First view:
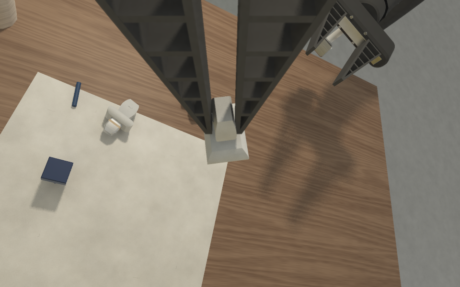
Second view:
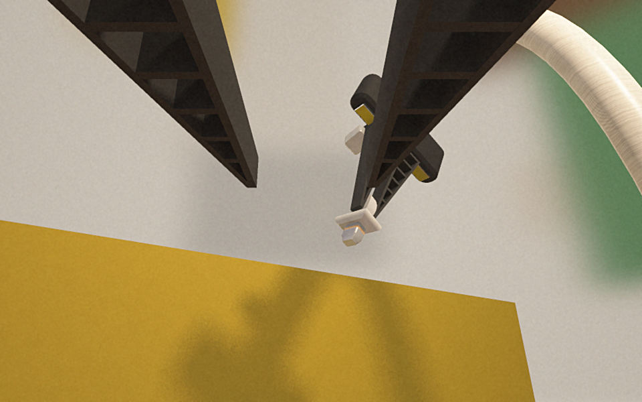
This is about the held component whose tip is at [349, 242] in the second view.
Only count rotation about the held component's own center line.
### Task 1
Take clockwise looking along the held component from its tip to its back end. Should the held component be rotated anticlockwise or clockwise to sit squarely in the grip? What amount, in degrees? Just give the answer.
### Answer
anticlockwise, 8°
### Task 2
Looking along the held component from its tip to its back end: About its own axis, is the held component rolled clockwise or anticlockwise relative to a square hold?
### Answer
clockwise
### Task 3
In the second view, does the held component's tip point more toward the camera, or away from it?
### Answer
toward
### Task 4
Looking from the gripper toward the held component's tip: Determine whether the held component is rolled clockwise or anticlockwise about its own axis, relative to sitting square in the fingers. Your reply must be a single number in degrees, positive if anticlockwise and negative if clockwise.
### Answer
8
